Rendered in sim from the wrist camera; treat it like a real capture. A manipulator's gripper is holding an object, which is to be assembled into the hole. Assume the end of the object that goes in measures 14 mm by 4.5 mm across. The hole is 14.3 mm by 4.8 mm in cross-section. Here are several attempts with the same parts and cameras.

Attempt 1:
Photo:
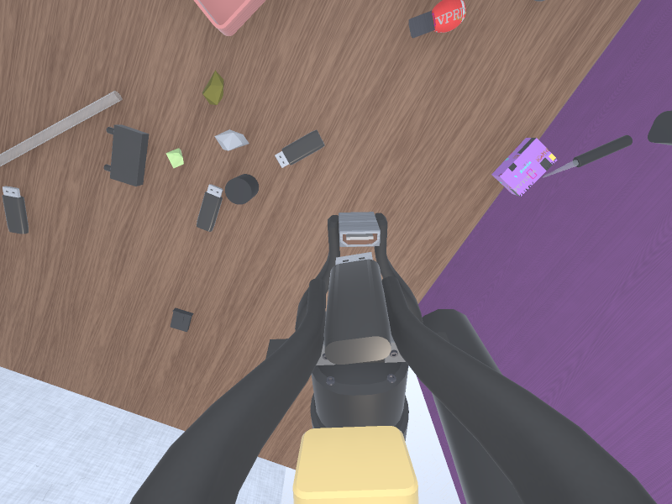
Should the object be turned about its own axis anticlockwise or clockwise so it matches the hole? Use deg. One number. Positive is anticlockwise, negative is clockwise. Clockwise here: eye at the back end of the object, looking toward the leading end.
-10.2
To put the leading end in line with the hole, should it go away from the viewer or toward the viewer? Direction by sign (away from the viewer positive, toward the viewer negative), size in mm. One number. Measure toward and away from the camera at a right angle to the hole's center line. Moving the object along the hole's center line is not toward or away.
-3.8
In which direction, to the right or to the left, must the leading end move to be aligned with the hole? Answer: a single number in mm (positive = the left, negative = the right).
-3.4
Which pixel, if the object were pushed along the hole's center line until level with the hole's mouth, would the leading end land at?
[353, 248]

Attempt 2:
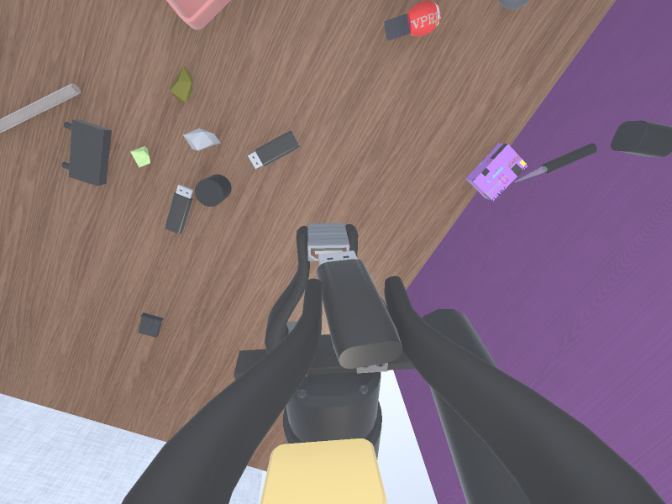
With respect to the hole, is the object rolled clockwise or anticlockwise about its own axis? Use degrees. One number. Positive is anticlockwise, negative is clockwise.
1.7
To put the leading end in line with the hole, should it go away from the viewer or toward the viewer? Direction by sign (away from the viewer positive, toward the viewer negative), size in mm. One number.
0.1
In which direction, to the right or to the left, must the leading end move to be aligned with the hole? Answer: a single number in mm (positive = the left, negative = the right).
2.7
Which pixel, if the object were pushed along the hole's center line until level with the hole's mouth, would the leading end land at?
[335, 252]

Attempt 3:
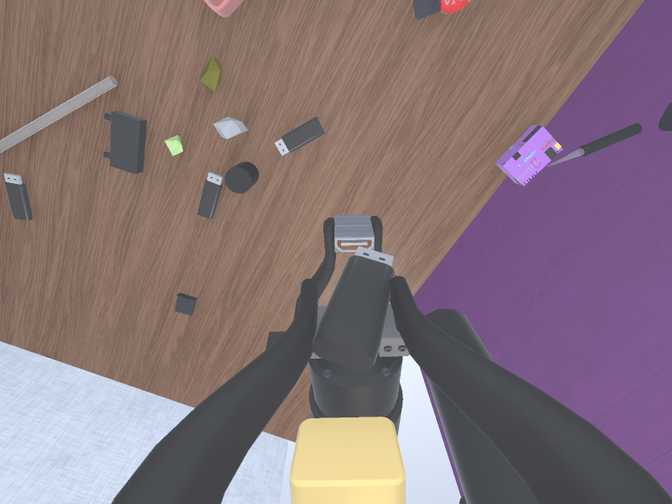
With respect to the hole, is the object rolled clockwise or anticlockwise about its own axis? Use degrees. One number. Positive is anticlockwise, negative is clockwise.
-10.9
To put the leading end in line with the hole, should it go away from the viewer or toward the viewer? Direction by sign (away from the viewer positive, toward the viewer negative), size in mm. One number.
0.5
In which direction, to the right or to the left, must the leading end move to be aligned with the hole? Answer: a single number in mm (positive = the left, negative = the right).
7.5
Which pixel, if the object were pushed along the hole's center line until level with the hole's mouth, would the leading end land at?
[371, 241]

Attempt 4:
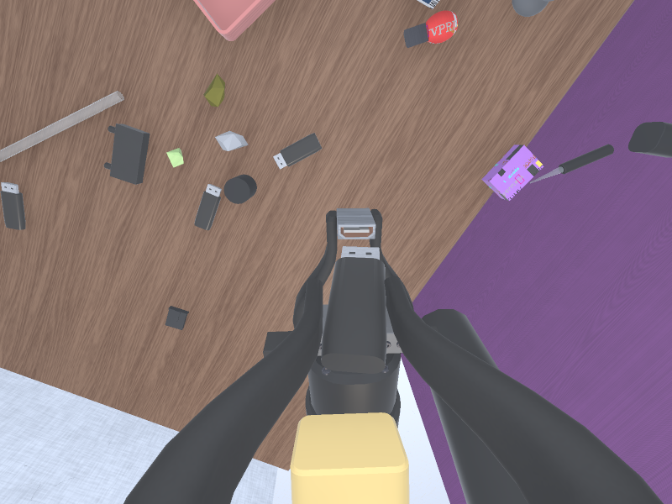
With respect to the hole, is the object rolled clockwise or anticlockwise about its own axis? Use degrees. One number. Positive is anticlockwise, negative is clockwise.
1.4
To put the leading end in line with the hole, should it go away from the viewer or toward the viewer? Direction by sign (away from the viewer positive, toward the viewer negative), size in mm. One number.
0.0
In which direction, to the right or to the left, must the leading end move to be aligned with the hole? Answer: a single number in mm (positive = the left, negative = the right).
0.0
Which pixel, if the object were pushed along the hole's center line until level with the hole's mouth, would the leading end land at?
[356, 232]
